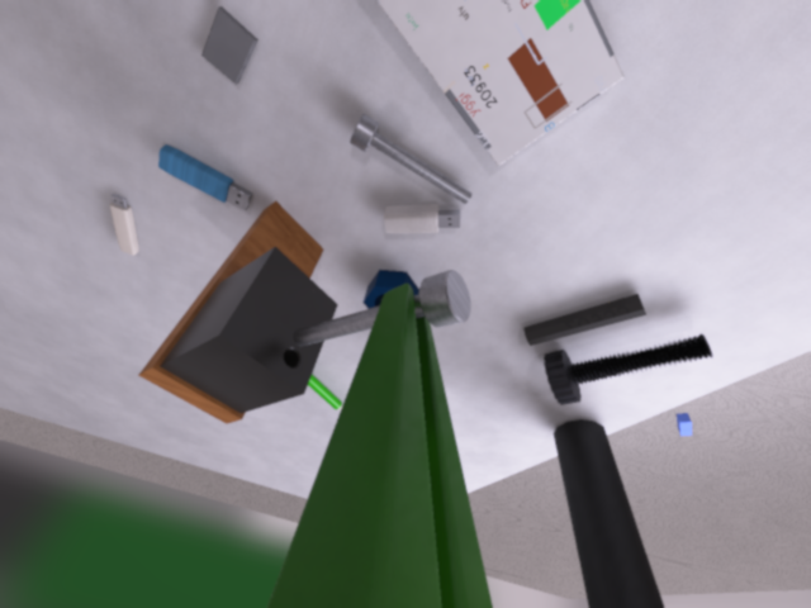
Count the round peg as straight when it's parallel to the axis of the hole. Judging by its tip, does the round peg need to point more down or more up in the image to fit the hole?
down

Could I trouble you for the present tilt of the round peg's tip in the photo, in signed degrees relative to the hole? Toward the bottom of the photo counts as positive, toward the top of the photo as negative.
-5.8°

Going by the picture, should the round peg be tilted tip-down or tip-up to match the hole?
tip-down

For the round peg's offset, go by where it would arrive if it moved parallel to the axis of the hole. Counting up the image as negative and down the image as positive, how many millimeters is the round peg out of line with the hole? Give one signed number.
-6 mm

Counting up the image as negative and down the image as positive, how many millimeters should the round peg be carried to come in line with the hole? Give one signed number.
+6 mm

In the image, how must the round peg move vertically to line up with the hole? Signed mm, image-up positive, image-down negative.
-6 mm

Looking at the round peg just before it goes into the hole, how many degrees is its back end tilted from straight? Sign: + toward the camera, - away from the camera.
+2.7°

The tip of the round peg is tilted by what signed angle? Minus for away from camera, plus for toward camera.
-2.7°
